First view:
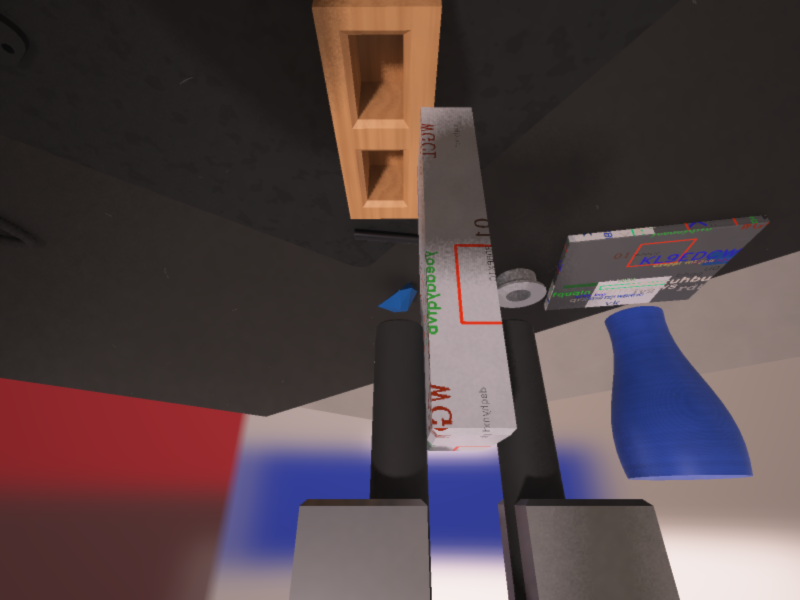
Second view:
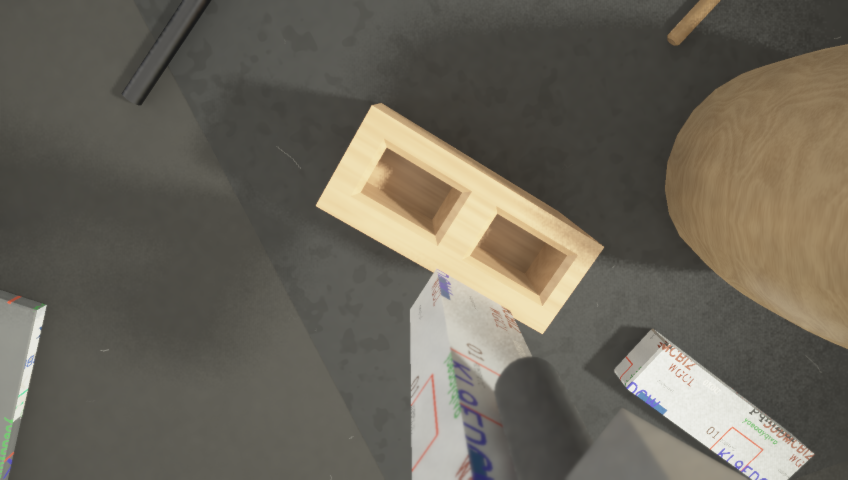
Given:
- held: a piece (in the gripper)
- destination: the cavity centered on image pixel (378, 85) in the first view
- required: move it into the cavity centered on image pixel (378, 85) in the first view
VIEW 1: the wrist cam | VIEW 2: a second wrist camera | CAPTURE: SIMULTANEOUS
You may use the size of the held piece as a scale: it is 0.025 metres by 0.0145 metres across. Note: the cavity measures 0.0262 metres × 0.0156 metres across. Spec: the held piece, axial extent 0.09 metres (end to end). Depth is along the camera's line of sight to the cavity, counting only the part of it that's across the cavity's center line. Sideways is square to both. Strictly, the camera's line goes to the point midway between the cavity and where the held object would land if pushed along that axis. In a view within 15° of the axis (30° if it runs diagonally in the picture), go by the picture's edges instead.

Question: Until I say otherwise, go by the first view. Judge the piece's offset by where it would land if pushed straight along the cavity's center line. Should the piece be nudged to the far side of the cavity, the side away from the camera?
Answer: No
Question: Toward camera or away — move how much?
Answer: 11.3 mm toward the camera.
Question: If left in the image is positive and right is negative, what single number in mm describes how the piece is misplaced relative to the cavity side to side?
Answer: -19.5 mm
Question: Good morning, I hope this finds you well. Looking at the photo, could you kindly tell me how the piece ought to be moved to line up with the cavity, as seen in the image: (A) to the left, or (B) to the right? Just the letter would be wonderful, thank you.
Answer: A
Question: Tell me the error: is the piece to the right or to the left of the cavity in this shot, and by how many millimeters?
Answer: To the right, 19.5 millimeters
